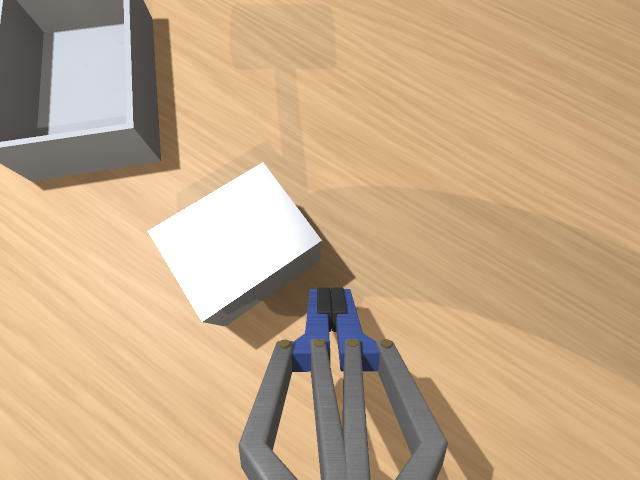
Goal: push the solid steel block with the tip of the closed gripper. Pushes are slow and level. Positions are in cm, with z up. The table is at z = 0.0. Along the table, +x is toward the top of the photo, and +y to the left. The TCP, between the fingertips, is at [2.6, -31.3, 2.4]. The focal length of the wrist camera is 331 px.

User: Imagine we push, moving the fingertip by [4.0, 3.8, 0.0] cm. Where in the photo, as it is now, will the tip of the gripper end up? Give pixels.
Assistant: [267, 231]

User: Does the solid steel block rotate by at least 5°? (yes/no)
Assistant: yes
